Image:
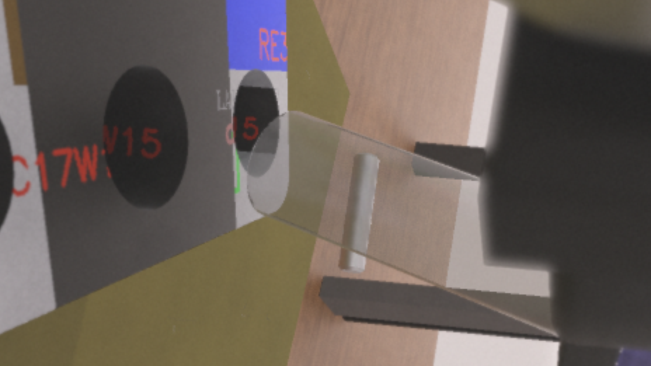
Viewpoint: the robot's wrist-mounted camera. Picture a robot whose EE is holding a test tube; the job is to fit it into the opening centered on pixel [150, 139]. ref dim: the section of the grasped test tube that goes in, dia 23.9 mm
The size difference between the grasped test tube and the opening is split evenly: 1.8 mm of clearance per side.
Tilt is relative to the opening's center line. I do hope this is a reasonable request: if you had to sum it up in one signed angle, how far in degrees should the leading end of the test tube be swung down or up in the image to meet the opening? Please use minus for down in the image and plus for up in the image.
-15°
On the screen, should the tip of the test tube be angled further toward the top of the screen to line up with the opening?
No
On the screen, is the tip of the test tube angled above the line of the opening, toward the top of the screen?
Yes
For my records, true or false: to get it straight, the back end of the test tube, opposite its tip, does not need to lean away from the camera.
False
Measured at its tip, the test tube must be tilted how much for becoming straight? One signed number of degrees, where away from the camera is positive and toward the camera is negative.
-11°
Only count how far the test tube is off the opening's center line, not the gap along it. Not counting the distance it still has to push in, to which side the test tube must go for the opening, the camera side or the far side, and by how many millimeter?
To the camera side, 18.0 mm.
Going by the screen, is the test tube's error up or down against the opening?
The error is down on the screen.
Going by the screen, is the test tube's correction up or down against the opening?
The correction is up on the screen.
